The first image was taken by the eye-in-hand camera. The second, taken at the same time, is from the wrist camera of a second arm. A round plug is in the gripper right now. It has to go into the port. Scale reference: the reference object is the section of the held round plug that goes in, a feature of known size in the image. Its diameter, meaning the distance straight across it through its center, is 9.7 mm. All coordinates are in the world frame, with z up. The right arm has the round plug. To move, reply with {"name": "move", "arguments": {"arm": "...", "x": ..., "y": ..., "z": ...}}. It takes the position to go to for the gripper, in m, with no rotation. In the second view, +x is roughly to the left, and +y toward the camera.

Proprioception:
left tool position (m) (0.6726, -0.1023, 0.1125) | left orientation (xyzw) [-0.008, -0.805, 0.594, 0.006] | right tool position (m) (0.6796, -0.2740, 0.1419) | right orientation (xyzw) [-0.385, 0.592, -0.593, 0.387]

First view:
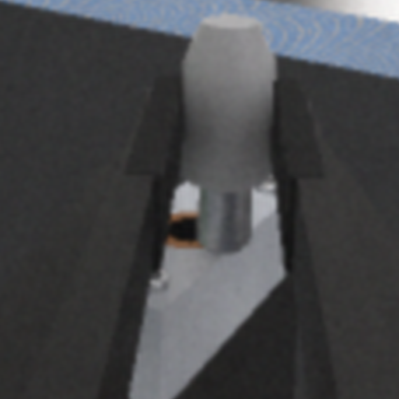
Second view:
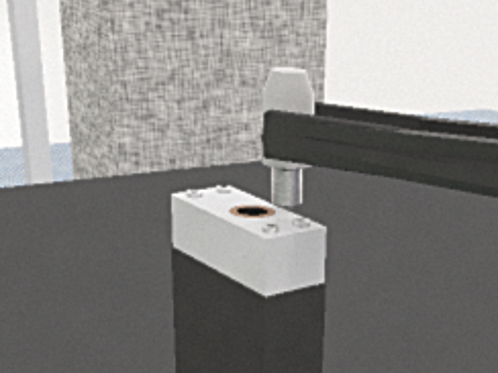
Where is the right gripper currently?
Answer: (0.6796, -0.2740, 0.1419)

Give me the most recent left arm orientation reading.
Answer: [-0.008, -0.805, 0.594, 0.006]
